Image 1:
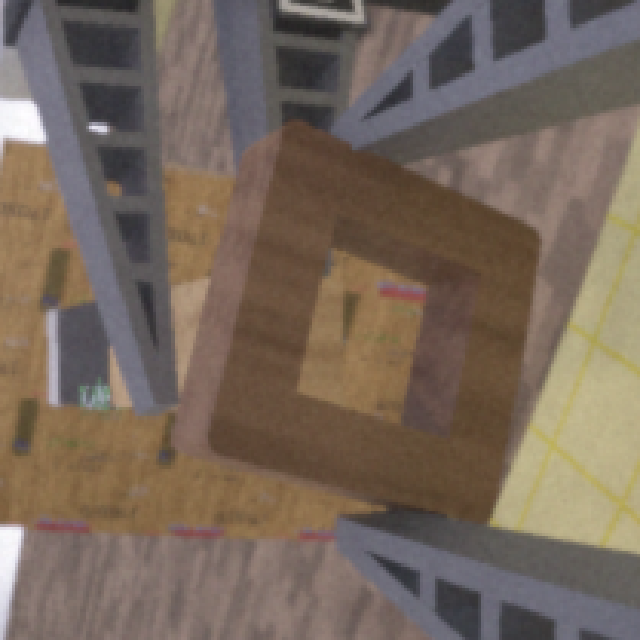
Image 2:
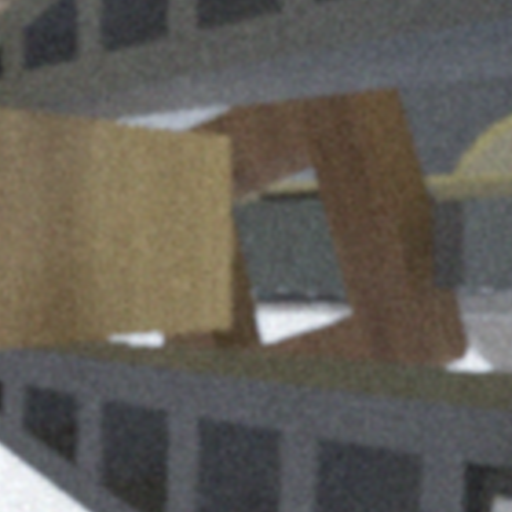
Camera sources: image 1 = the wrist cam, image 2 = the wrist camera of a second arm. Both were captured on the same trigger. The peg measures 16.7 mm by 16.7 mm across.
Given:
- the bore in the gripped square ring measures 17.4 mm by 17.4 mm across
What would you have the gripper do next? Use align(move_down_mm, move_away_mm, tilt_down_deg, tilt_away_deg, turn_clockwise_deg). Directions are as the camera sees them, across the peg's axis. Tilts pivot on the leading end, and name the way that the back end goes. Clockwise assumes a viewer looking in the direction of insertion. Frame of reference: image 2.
align(-2.0, 0.2, 1, 3, -17)
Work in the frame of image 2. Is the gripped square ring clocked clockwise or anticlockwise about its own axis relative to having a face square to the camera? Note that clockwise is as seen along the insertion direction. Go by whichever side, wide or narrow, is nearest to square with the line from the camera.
Clockwise
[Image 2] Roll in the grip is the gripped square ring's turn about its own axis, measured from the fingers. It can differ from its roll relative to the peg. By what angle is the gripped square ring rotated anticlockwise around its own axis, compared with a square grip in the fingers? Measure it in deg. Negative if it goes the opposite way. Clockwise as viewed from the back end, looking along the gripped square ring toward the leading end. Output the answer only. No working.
-17
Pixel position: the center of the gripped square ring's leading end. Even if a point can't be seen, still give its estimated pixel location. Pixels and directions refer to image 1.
(344, 337)
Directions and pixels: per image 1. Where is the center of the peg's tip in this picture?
(283, 344)
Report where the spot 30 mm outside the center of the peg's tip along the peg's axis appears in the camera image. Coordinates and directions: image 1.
(423, 335)
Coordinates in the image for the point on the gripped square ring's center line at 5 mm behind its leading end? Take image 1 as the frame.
(369, 333)
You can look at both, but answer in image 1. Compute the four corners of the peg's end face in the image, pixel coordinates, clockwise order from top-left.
(219, 274), (342, 277), (344, 411), (221, 416)
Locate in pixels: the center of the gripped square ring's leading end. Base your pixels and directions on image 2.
(261, 254)
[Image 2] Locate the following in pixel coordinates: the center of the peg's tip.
(155, 233)
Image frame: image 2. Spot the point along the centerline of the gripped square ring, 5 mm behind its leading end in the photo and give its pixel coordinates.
(287, 253)
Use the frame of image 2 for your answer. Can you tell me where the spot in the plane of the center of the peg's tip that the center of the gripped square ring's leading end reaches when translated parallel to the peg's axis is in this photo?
(156, 255)
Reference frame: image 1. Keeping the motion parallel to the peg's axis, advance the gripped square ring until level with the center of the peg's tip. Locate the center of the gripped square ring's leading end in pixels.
(268, 343)
